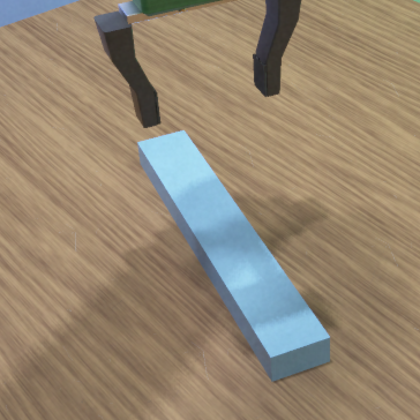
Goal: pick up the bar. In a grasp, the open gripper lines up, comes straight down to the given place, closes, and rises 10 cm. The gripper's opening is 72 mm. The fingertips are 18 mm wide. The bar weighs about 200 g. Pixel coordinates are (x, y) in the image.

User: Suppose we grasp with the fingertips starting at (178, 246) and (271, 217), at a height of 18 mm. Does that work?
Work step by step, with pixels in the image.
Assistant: Way in: clear.
The fingers overlap it by 4 mm from their tips.
Width at the pads: 40 mm
Once gripped, the pads press on it head-on.
Weight: about 200 g
Center of mass: (221, 238), 3 mm horizontally from the middle of where it's gripped
The pads can hold that.
Answer: Yes
